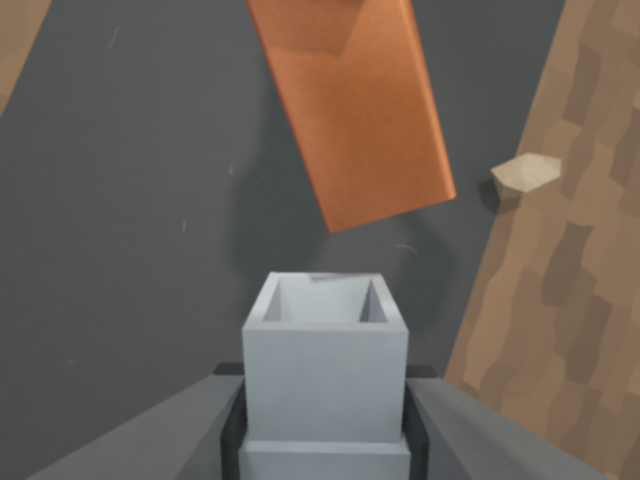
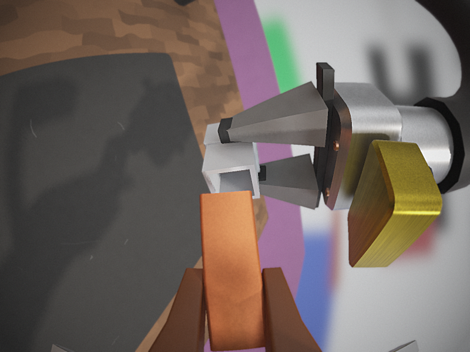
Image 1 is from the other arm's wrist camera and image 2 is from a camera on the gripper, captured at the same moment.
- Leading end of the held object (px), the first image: (388, 201)
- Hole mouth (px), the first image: (325, 296)
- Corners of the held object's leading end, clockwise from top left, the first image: (342, 204), (437, 175), (458, 196), (326, 234)
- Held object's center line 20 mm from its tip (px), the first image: (353, 86)
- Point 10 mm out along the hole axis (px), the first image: (325, 245)
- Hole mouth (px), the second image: (232, 185)
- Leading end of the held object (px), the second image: (226, 200)
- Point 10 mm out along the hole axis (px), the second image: (232, 201)
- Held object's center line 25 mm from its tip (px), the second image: (231, 261)
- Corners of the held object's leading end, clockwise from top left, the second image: (198, 194), (252, 190), (248, 206), (205, 209)
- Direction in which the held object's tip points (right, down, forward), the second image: [-0.09, -0.90, 0.43]
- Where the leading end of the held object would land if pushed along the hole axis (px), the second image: (227, 170)
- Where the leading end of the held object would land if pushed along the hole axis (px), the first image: (383, 296)
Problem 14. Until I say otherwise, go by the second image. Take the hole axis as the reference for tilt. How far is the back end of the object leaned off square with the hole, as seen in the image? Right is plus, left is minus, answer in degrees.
6°
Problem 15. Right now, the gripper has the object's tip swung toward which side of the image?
Left
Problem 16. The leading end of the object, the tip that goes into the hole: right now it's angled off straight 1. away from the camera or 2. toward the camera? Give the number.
2
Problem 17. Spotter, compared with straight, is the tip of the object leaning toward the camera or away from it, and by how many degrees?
Toward the camera, 19°
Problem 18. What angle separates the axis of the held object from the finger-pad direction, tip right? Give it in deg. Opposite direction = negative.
-4
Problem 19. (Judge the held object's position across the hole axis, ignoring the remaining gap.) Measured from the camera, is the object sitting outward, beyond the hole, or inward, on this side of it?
Inward
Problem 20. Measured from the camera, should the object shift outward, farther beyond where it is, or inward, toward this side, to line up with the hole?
Outward
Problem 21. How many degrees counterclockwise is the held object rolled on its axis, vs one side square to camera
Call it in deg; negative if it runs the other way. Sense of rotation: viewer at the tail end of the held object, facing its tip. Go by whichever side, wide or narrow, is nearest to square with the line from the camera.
0
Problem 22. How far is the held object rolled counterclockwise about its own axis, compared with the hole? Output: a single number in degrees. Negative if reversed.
-11
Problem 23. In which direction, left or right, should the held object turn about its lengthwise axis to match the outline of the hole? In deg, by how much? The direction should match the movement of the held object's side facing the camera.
11° left
